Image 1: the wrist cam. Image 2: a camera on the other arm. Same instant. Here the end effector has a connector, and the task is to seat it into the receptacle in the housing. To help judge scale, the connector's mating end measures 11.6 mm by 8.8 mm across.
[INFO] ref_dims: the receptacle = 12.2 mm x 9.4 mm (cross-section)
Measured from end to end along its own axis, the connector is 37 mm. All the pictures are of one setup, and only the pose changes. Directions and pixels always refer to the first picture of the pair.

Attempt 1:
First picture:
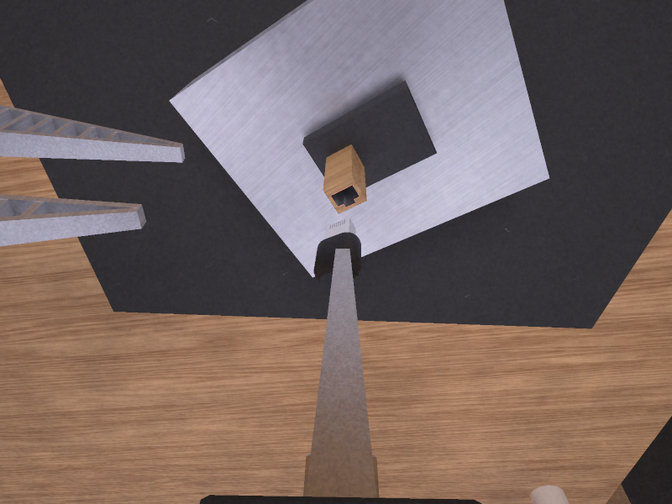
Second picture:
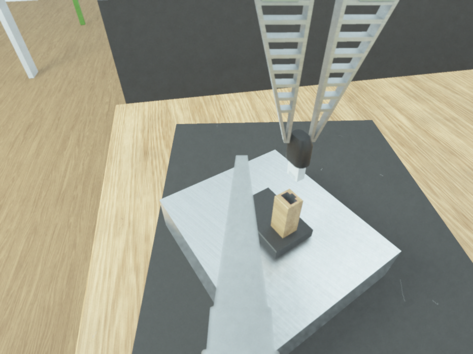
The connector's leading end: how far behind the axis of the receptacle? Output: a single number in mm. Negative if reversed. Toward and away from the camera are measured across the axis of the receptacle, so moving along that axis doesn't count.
1
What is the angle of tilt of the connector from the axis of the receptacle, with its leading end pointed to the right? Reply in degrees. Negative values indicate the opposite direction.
2
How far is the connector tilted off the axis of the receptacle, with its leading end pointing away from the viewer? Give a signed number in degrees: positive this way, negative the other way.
3
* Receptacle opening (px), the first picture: [345, 196]
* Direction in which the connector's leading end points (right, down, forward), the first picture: [0.06, -0.58, 0.81]

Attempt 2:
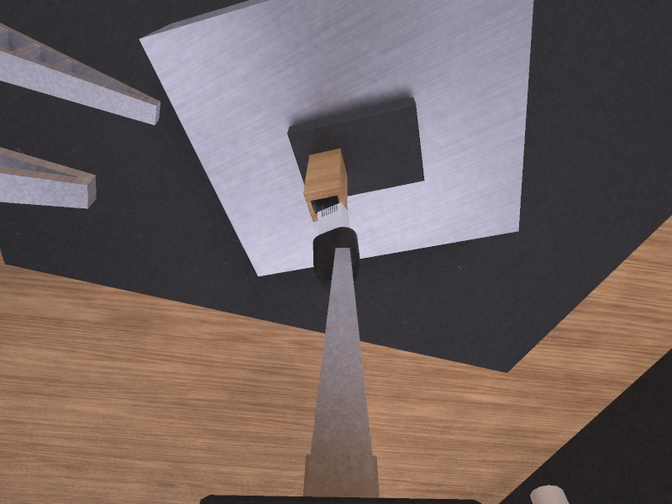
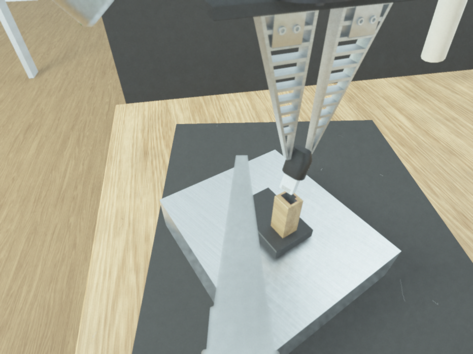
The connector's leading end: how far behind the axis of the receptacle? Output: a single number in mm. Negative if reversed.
-1
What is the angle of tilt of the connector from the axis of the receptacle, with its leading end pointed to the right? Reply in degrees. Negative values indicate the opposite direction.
-5
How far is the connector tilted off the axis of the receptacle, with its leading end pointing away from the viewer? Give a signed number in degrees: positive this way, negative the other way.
-14
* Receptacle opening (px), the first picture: [325, 204]
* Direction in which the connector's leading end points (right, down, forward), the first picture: [-0.06, -0.80, 0.60]

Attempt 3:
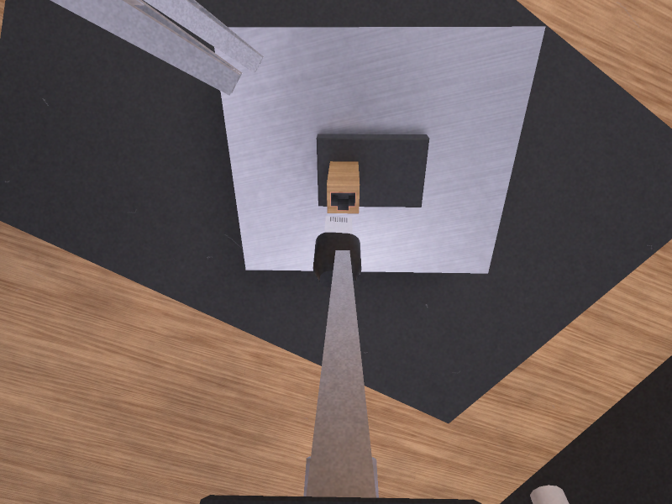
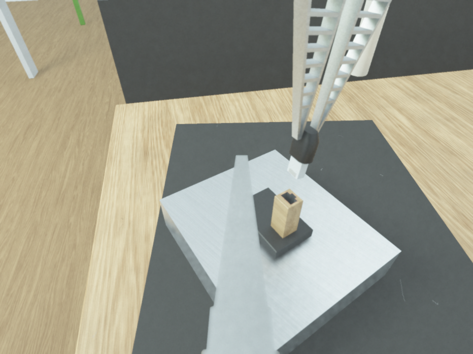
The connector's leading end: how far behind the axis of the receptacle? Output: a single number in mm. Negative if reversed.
0
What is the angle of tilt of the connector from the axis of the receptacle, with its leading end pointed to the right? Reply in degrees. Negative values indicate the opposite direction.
-1
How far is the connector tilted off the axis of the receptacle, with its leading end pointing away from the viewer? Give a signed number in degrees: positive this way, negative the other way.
-9
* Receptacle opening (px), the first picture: [343, 199]
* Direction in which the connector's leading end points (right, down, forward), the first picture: [0.02, -0.63, 0.78]

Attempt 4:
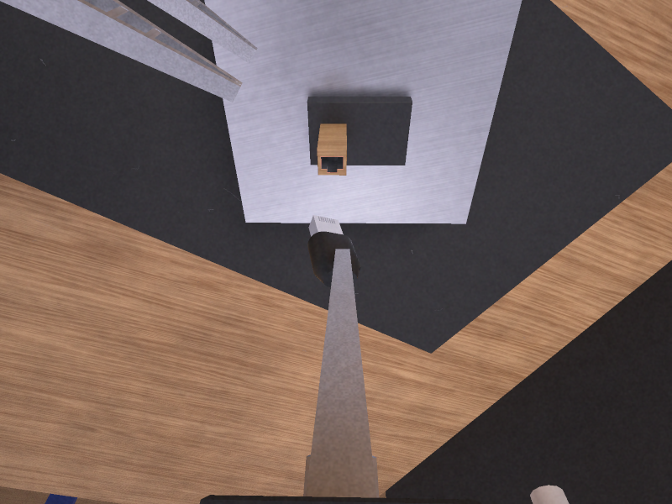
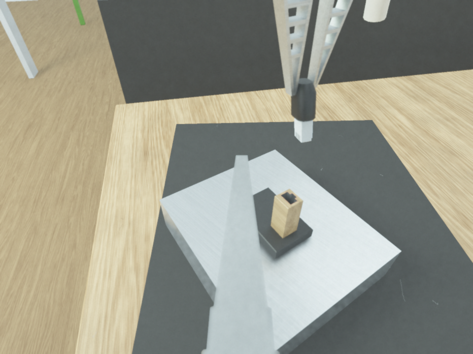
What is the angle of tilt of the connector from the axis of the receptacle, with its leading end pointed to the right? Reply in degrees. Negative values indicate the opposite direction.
-12
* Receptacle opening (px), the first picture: [332, 162]
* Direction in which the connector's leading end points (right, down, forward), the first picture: [-0.20, -0.62, 0.76]

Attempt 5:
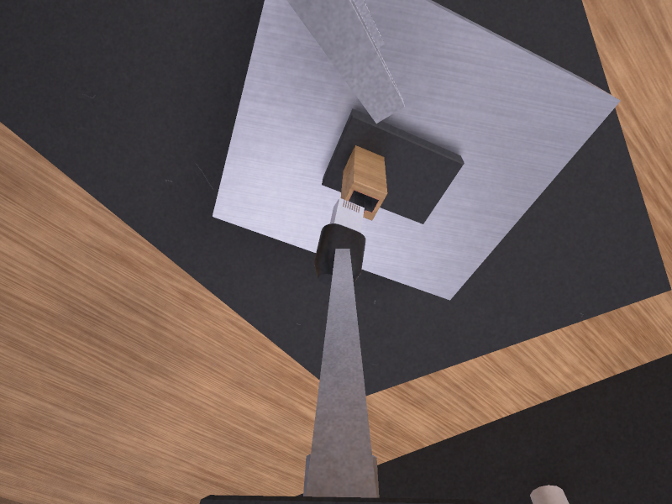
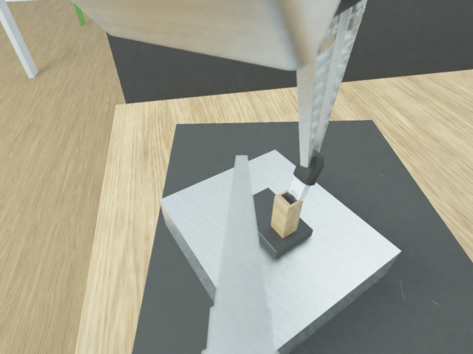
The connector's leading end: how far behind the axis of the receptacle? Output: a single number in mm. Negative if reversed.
-3
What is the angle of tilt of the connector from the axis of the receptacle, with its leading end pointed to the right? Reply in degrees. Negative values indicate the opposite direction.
6
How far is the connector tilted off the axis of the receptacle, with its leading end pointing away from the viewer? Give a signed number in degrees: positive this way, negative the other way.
-18
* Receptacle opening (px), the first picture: [363, 201]
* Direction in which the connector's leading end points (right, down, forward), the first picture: [0.16, -0.82, 0.54]

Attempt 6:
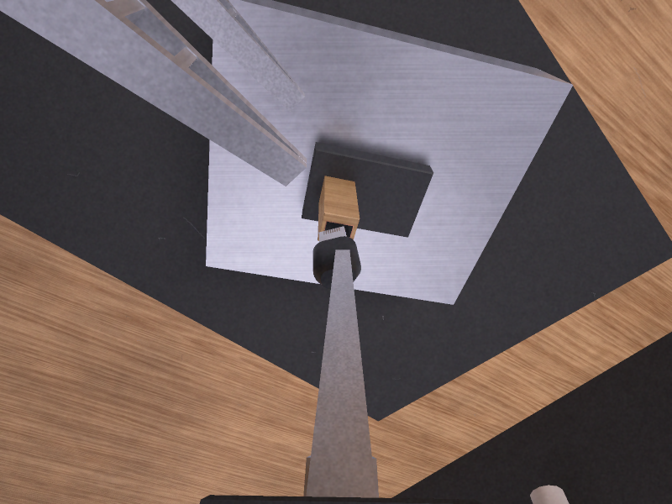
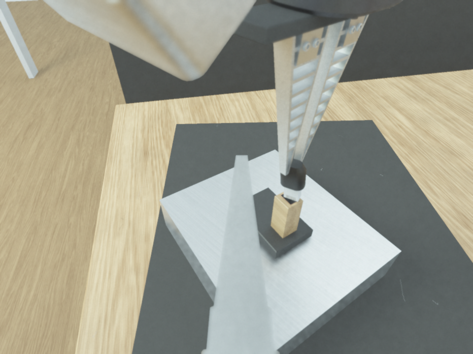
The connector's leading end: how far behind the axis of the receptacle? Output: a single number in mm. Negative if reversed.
0
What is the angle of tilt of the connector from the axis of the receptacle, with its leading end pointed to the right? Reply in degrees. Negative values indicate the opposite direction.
-2
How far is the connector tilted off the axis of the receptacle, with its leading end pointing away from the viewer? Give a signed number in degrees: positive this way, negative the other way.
8
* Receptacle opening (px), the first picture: [338, 230]
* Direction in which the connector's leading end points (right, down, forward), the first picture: [-0.06, -0.46, 0.88]
